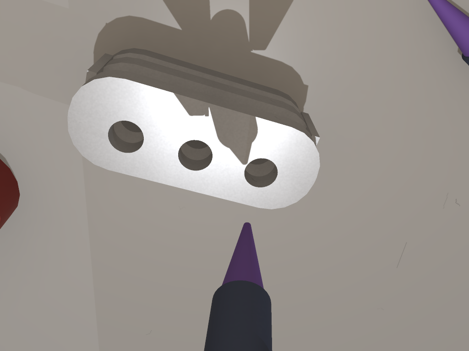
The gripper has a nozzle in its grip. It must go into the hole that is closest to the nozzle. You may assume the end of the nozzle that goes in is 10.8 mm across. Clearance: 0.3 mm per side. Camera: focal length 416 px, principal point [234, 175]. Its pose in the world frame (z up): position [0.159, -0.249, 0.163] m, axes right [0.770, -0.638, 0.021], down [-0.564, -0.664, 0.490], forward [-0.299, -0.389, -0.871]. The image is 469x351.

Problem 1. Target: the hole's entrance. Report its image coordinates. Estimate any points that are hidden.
[260, 173]
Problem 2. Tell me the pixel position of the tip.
[247, 225]
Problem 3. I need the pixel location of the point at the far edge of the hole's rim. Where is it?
[262, 187]
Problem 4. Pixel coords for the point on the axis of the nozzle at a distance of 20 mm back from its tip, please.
[244, 269]
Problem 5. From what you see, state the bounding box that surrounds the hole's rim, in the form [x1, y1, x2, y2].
[244, 158, 277, 187]
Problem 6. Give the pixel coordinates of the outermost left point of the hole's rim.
[244, 175]
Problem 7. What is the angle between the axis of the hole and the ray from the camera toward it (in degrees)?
29
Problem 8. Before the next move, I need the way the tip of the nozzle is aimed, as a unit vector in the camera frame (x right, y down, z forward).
[0.07, -0.44, 0.90]
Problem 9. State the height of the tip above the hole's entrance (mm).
26
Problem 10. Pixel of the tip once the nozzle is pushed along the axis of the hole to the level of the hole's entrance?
[243, 181]
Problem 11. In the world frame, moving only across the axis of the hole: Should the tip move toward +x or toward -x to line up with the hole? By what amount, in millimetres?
6 mm +x
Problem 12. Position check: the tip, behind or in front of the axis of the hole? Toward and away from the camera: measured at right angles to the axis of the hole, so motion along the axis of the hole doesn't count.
behind
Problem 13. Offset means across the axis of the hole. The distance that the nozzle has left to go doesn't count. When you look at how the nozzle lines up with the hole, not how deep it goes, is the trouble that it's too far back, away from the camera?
Yes
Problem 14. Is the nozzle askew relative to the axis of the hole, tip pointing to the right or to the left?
right
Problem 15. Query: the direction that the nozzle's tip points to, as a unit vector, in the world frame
[0.03, -0.10, -0.99]
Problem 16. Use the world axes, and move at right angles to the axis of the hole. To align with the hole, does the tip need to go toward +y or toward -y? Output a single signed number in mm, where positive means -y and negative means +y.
+1
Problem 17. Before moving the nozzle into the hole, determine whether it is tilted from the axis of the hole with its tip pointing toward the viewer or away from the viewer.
away
